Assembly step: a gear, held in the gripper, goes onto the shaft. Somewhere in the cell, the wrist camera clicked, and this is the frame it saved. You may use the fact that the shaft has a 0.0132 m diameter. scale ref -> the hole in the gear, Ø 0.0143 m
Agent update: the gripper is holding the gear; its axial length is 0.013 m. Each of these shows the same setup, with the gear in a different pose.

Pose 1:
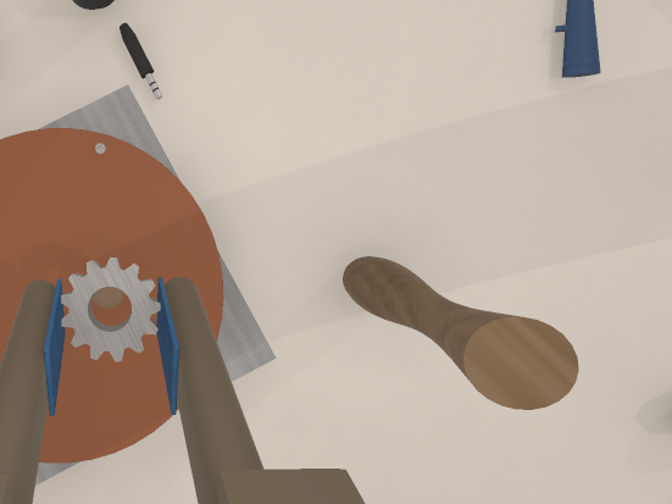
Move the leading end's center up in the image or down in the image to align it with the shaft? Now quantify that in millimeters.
4 mm up
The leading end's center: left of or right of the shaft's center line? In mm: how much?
1 mm right

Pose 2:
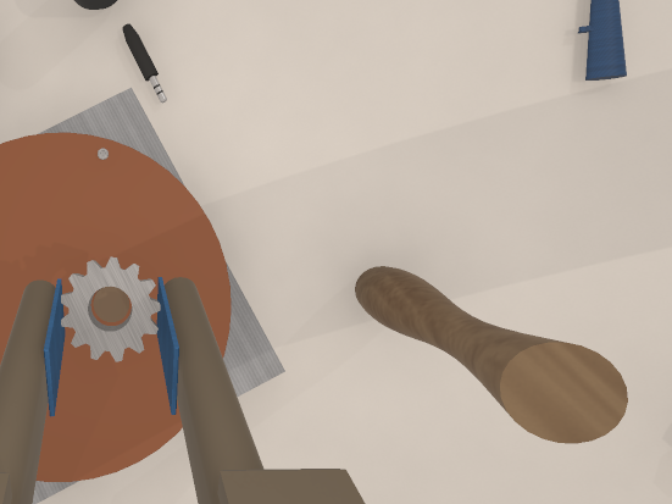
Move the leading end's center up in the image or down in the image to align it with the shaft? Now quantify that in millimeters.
0 mm
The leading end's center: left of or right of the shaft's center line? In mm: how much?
0 mm

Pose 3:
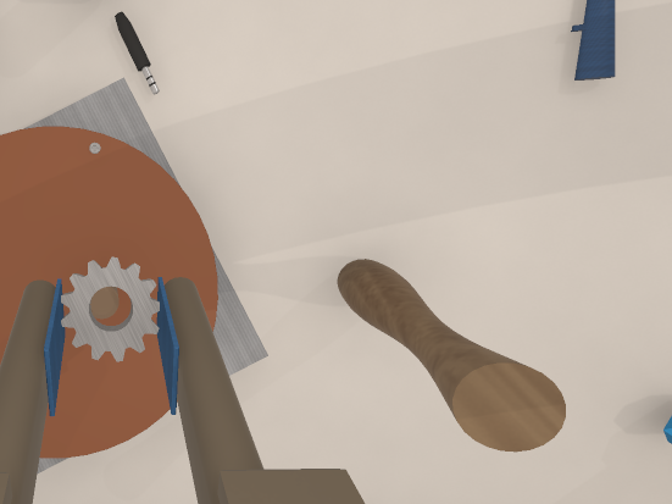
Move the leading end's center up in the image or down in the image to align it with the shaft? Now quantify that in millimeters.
1 mm down
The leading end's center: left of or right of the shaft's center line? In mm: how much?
3 mm right

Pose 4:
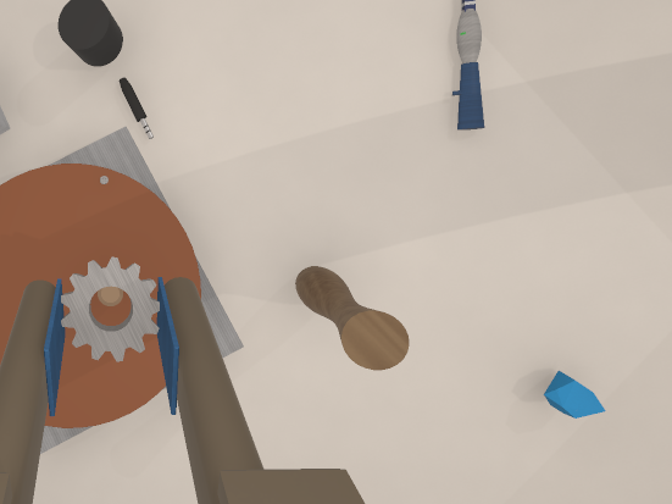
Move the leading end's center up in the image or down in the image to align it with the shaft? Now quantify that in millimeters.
0 mm
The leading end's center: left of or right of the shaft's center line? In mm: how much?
0 mm

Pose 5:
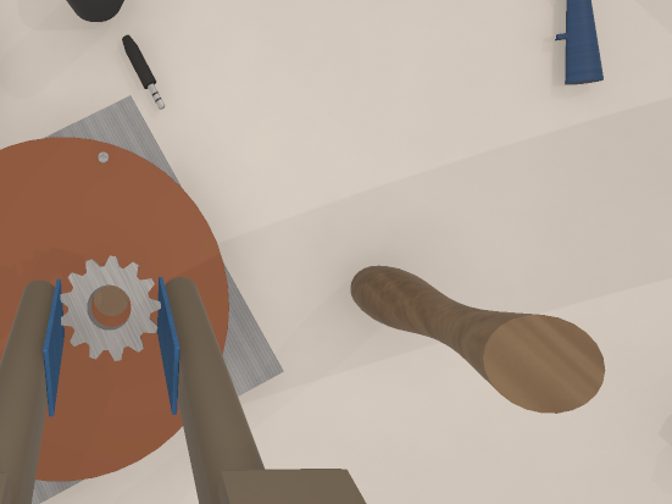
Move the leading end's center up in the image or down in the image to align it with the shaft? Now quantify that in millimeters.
2 mm up
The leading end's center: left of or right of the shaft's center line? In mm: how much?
0 mm

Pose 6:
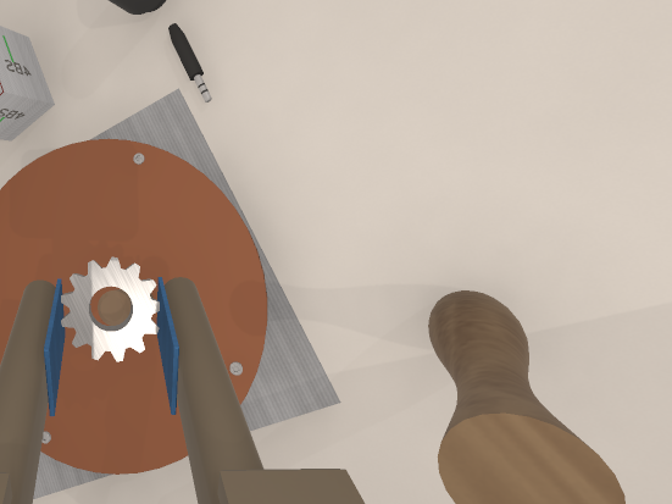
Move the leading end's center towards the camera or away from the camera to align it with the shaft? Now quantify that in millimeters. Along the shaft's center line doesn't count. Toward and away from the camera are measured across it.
3 mm away
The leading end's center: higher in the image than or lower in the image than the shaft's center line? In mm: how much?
1 mm higher

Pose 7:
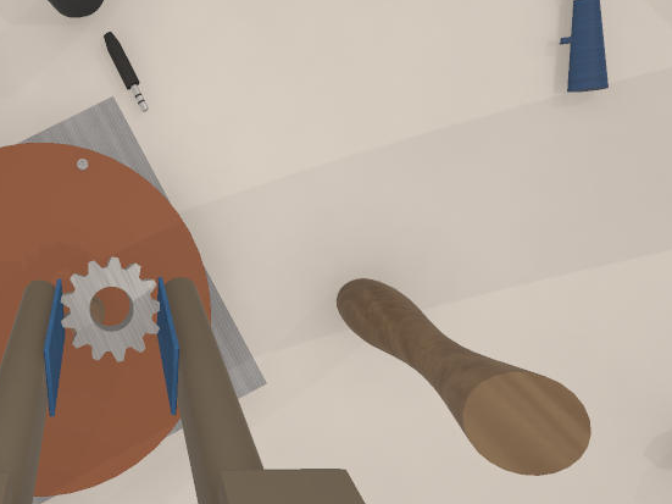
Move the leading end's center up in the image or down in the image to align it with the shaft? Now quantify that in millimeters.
5 mm down
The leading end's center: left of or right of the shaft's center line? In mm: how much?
9 mm right
